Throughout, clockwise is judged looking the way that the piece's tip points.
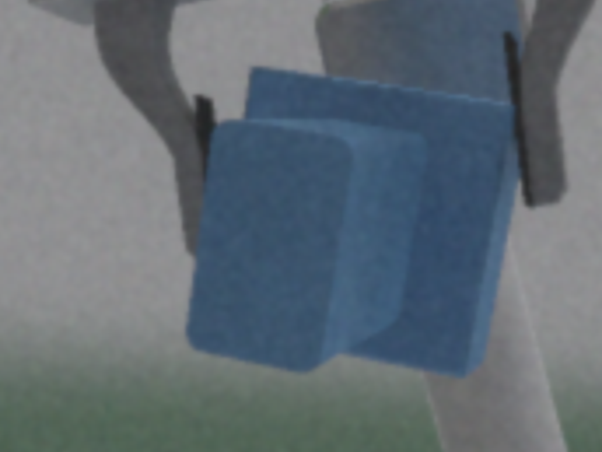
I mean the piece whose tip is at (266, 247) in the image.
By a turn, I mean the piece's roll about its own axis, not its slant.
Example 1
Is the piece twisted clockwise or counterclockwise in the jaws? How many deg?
19° counterclockwise

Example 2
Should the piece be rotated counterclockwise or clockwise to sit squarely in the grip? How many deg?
19° clockwise
